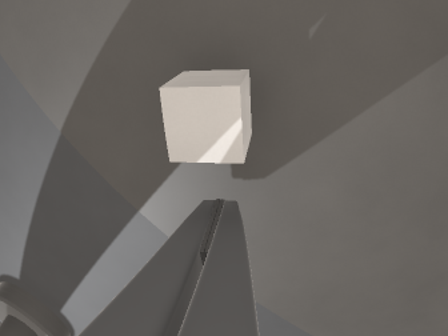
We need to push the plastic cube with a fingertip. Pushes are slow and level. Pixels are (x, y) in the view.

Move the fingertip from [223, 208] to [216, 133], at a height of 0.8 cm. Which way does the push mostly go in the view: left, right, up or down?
up

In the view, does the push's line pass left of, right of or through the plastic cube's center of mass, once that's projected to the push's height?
Through it

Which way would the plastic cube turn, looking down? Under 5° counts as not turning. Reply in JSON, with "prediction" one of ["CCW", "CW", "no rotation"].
{"prediction": "no rotation"}
